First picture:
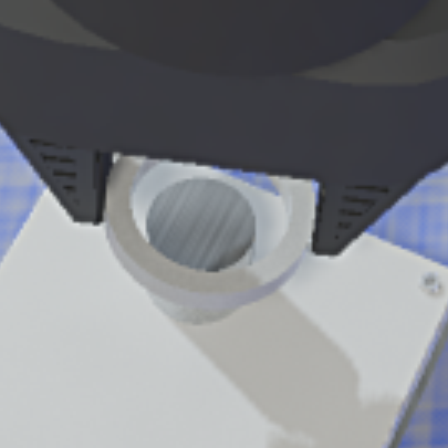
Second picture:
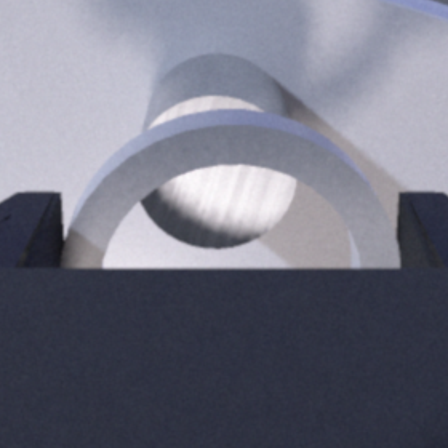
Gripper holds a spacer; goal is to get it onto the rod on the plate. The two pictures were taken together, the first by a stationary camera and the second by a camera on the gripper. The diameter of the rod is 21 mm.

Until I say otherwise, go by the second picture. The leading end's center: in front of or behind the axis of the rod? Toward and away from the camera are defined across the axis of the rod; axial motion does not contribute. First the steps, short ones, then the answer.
The second picture: leading end at x=228, y=265, rod at x=215, y=174
The first picture: leading end at x=208, y=218, rod at x=201, y=225
Let g be the gap along the axis, d the offset away from the second picture's camera, and s the offset to the right in the second picture
s ≈ 1.8 mm
In the second picture it looks 10.6 mm out along the axis: 0.35 g + 0.94 d - 0.02 s = 10.6
In the first picture it looks 1.3 mm out along the axis: 0.47 g - 0.88 d - 0.09 s = 1.3
Solving: g = 14.3 mm, d = 6.0 mm
Answer: behind
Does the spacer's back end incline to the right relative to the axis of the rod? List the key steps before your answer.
Leading end at x=228, y=265
10 mm back along its center line: x=233, y=302
If it were straight, that would be at x=228, y=304
The difference has a component of 5.6 px to the right
At about 9.19 px/mm, that's 5.6 / 9.19 = 0.6 mm
Its back end leans asin(0.6 / 10) = 3° that way, so its leading end points to the left
Answer: yes
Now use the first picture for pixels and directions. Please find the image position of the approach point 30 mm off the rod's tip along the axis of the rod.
x=206, y=146
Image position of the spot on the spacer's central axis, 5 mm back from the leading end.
x=211, y=205
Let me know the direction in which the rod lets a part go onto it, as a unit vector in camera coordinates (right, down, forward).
[-0.18, 0.48, 0.86]
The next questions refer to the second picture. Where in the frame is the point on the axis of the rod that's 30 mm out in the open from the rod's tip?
x=211, y=277
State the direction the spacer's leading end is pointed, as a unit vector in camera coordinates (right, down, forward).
[-0.06, -0.35, 0.93]
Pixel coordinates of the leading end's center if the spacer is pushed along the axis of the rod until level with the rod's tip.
x=228, y=218
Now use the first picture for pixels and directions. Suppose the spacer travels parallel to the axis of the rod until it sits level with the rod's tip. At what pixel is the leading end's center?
x=205, y=253
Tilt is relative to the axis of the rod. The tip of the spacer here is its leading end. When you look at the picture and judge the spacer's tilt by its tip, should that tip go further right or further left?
The tip should go further right.
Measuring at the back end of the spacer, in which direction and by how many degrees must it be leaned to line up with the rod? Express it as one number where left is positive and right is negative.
+4°
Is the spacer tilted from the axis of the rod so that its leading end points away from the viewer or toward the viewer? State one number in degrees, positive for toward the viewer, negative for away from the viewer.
+1
